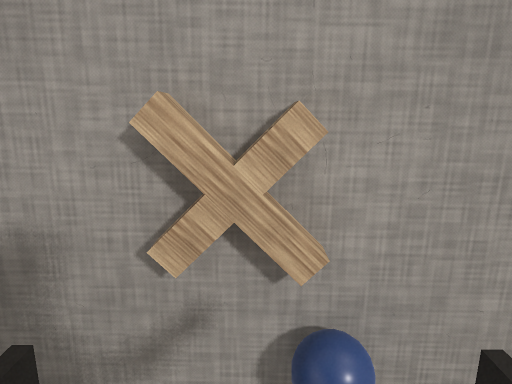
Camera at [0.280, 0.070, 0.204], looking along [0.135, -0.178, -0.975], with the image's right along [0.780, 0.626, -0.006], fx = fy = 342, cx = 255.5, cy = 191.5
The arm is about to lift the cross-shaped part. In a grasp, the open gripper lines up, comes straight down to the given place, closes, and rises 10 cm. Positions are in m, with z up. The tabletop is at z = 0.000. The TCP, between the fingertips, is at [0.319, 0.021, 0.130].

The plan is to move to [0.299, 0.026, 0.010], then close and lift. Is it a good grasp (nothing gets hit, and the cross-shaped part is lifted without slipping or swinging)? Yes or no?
Yes

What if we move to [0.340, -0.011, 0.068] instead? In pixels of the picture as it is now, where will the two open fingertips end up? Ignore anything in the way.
[129, 340] and [369, 342]

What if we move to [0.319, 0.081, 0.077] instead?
[211, 157] and [504, 159]

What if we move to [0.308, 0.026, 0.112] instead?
[57, 289] and [423, 292]

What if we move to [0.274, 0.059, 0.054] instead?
[106, 124] and [359, 126]
